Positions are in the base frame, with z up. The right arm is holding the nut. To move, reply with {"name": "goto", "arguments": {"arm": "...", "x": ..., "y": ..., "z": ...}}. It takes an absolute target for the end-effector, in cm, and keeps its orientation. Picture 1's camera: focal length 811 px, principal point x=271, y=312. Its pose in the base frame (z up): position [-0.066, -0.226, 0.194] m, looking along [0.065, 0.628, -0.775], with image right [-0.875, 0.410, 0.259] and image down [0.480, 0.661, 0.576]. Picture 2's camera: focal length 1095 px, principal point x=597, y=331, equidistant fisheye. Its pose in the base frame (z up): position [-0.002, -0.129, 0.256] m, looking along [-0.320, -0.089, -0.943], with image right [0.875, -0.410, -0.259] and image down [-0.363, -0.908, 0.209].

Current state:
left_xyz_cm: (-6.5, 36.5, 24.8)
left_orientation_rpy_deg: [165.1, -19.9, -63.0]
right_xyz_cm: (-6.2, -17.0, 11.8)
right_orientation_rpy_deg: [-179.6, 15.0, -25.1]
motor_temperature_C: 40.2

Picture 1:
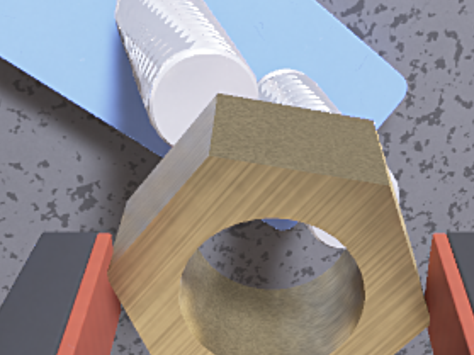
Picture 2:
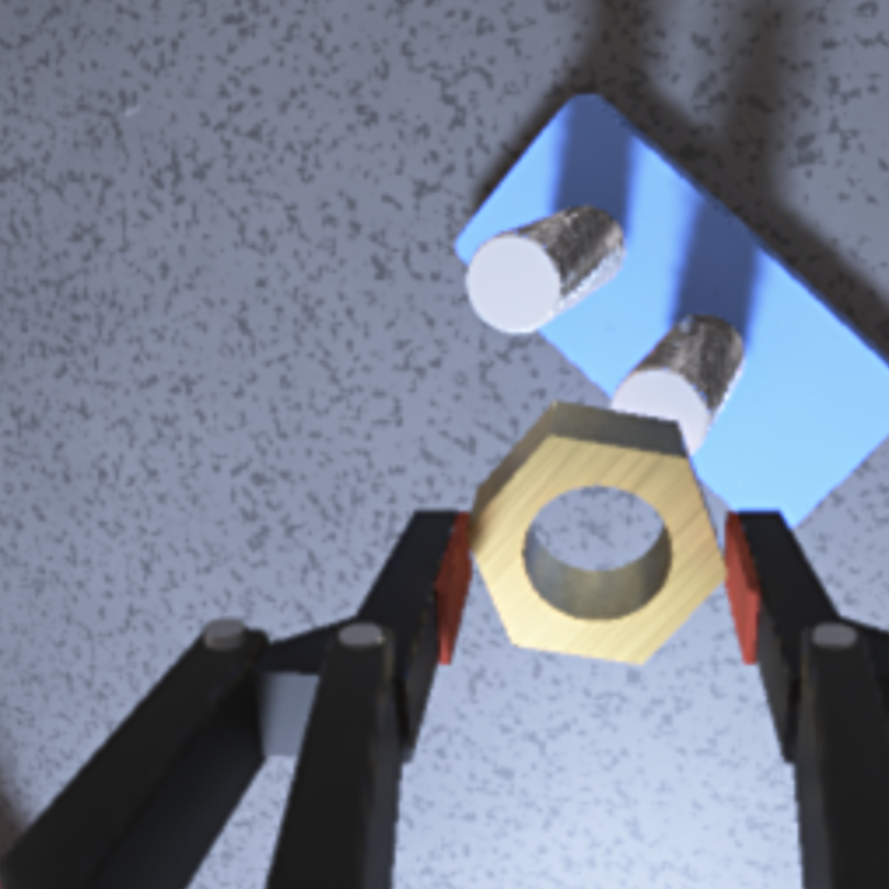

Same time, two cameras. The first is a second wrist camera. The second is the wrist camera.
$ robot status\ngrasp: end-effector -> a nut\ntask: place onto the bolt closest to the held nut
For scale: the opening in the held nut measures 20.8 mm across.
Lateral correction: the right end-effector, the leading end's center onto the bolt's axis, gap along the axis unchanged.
{"name": "goto", "arguments": {"arm": "right", "x": -6.1, "y": -16.9, "z": 11.8}}
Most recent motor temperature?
40.2 C
